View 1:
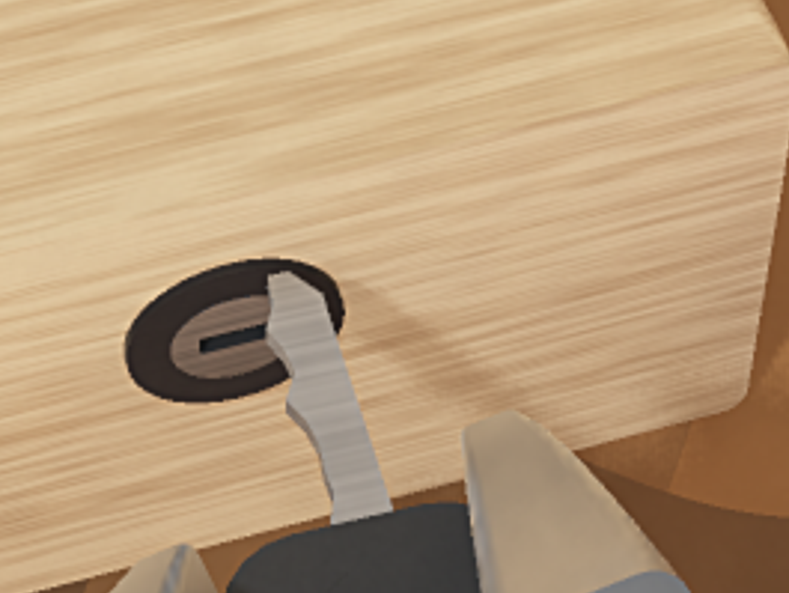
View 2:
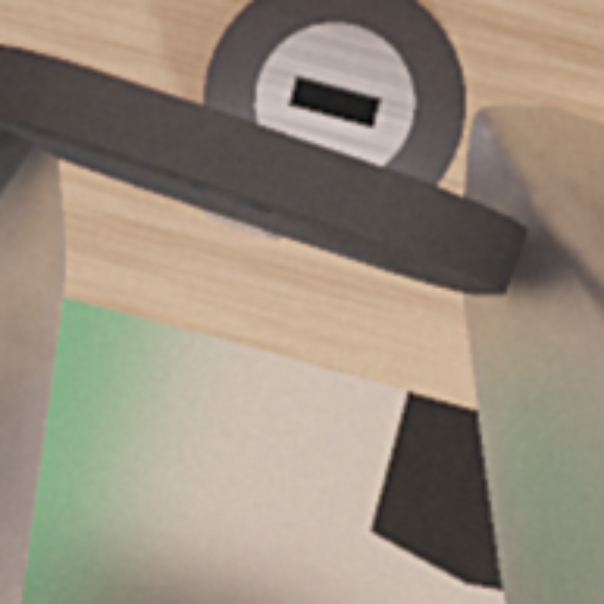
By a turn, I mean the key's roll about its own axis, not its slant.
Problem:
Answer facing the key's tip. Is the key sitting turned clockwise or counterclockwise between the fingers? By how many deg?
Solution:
Counterclockwise, 19°

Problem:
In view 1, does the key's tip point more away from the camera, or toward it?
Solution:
Away

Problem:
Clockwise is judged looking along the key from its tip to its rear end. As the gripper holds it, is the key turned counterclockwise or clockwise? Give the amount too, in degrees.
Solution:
Counterclockwise, 19°

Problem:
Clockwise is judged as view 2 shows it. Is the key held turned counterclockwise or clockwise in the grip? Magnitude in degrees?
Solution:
Clockwise, 19°

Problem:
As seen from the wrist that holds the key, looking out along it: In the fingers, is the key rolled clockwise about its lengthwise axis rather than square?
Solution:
Yes
